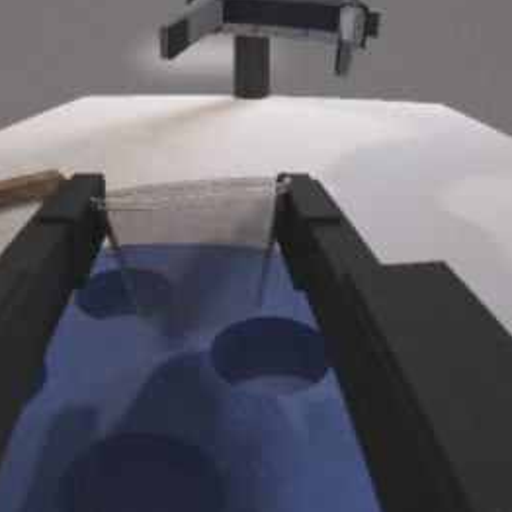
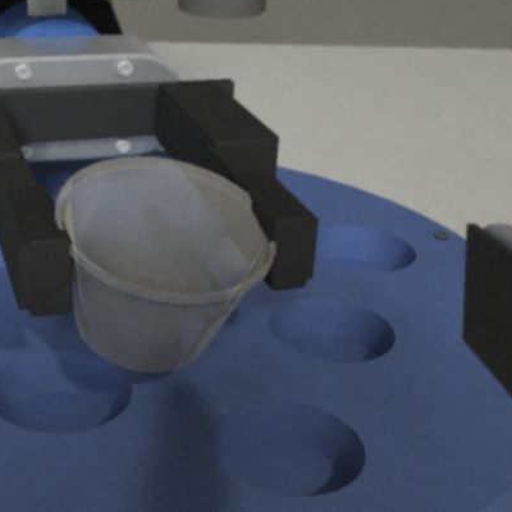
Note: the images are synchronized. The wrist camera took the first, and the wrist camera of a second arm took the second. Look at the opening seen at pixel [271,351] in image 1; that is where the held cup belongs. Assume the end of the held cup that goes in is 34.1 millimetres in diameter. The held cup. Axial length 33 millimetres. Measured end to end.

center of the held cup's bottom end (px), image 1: (200, 306)
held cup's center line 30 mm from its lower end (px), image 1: (190, 197)
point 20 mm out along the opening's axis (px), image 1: (276, 296)
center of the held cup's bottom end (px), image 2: (142, 322)
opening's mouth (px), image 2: (60, 389)
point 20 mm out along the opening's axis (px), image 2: (61, 319)
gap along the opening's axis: 17.2 mm
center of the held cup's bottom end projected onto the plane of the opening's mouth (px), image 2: (139, 380)
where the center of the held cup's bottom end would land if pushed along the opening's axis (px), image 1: (201, 353)

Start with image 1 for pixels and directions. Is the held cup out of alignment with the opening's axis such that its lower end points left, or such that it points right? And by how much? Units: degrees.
right, 5 degrees

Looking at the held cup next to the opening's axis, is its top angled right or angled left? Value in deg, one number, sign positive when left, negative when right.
5

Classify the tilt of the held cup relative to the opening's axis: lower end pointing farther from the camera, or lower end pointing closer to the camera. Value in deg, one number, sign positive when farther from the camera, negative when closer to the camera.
-14

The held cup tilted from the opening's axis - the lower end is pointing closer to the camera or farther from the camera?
closer

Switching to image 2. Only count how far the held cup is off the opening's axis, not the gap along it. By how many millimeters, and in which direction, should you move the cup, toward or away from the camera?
4.6 mm toward the camera

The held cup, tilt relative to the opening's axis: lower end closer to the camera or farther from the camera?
farther
